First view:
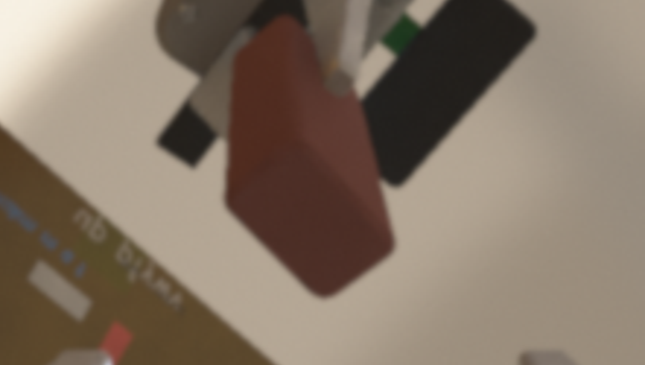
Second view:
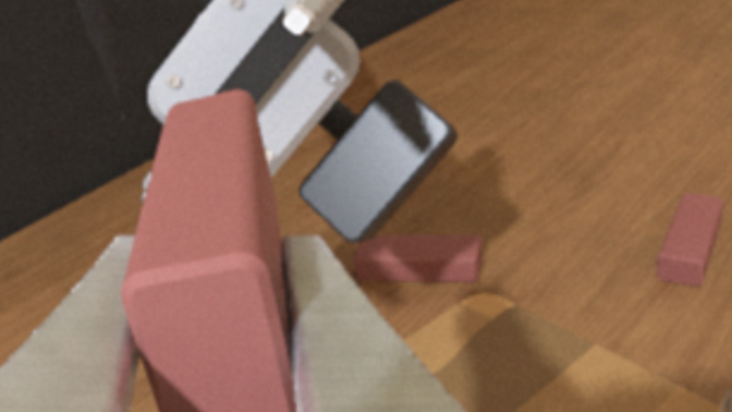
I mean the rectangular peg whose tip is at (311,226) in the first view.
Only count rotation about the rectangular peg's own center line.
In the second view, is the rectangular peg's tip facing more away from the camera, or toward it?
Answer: away
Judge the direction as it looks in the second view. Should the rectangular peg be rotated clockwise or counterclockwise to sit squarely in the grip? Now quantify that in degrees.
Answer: clockwise, 13°
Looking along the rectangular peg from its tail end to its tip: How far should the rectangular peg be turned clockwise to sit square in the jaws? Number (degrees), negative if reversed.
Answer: 13
